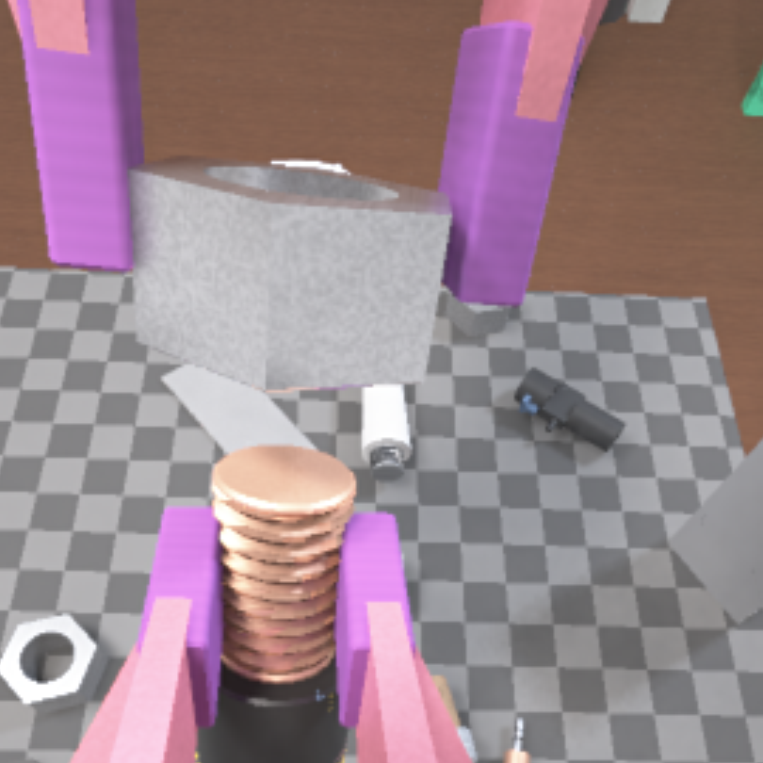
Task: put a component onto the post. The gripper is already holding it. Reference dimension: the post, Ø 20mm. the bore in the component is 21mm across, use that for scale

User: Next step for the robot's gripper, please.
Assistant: It's lined up and straight, so slide it straight on.
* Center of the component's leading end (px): (294, 341)
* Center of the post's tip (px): (285, 472)
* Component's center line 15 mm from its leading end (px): (301, 202)
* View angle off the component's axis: 73 degrees
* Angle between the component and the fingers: 0 degrees
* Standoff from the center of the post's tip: 1.76 cm
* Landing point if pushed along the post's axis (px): (286, 472)
